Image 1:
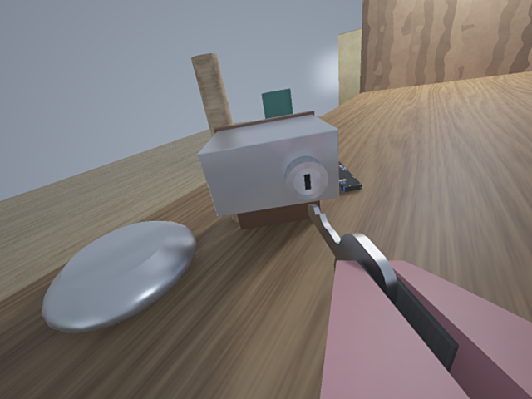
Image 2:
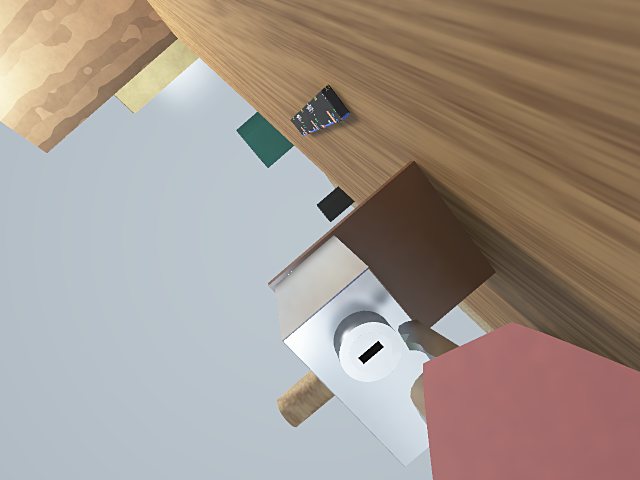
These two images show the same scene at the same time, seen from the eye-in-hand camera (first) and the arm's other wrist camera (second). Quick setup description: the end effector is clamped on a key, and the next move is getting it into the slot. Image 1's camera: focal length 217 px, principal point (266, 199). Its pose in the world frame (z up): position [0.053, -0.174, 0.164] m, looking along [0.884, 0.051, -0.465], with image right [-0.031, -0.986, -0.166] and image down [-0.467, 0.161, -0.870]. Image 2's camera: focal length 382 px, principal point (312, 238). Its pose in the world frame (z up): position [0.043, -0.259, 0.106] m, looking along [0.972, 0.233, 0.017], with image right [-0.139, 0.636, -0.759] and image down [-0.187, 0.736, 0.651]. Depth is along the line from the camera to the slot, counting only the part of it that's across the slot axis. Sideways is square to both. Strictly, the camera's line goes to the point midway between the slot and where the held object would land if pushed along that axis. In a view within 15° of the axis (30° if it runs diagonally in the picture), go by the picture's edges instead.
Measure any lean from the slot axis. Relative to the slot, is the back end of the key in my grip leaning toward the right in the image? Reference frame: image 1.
Yes
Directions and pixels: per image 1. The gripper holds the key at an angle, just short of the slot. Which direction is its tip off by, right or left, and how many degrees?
Left, 7 degrees
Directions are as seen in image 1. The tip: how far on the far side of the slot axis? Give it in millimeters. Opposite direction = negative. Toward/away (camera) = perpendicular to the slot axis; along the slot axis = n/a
13
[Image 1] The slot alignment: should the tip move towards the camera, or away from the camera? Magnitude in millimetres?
Towards, 13 mm
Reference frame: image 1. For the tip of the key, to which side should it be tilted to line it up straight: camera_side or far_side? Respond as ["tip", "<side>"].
["tip", "far_side"]
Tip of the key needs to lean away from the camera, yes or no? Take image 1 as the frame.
Yes
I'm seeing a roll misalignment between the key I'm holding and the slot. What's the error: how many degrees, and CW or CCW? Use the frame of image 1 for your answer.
11° CW
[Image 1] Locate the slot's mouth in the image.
(307, 181)
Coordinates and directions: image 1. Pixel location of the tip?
(310, 206)
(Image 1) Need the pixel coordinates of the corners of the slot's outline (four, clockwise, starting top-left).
(303, 174), (310, 173), (311, 189), (305, 190)
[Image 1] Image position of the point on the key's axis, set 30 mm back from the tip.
(337, 245)
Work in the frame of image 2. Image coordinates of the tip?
(404, 327)
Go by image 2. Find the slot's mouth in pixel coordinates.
(370, 352)
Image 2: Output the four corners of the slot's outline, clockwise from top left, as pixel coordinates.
(357, 357), (378, 340), (384, 347), (363, 364)
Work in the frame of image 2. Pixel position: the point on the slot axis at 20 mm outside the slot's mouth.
(392, 387)
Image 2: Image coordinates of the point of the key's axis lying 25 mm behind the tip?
(437, 351)
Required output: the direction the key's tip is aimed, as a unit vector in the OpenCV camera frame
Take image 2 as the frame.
[-0.10, -0.02, 1.00]
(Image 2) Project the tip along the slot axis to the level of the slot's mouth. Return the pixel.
(402, 325)
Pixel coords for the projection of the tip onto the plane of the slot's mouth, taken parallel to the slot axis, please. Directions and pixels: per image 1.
(309, 204)
